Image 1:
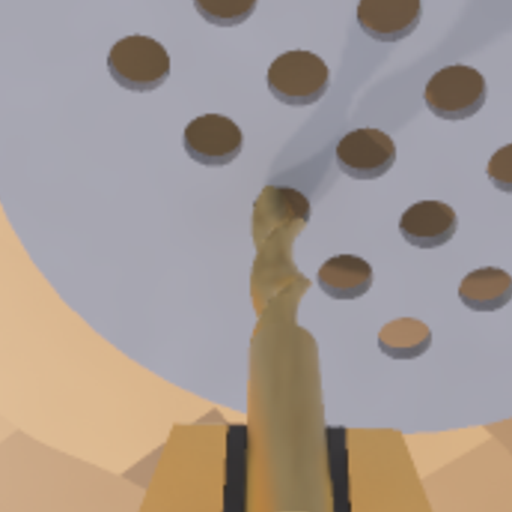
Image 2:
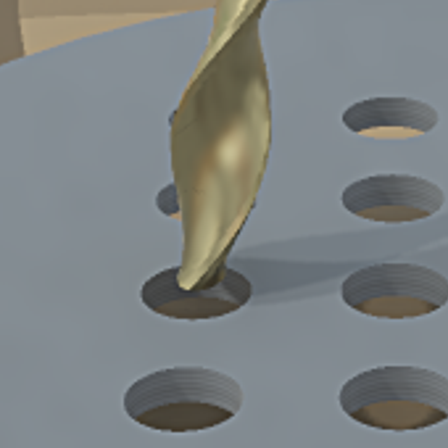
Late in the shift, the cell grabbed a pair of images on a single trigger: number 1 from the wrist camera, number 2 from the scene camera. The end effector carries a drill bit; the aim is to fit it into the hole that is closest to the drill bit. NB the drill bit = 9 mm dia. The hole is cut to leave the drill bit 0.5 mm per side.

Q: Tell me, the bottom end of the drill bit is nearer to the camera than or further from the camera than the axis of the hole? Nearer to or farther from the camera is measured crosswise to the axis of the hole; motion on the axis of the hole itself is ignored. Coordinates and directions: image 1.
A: Nearer
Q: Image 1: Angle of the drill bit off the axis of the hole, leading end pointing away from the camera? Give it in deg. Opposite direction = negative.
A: 12.1
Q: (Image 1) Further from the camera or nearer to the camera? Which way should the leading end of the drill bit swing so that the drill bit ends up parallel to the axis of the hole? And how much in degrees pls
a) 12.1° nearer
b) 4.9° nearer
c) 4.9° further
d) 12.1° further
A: a
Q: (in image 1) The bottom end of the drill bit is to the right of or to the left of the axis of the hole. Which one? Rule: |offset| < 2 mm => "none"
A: none
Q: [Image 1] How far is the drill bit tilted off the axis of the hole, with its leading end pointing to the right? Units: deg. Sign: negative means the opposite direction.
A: -0.9
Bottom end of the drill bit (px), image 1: (278,207)
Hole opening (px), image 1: (281,211)
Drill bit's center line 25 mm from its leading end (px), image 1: (280,269)
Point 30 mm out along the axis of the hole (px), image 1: (281,324)
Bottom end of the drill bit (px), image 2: (201,274)
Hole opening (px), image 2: (196,291)
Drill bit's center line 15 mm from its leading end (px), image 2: (223,115)
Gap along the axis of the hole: 1 mm
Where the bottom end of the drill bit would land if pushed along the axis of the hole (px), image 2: (202,283)
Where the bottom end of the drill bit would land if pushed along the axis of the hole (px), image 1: (278,204)
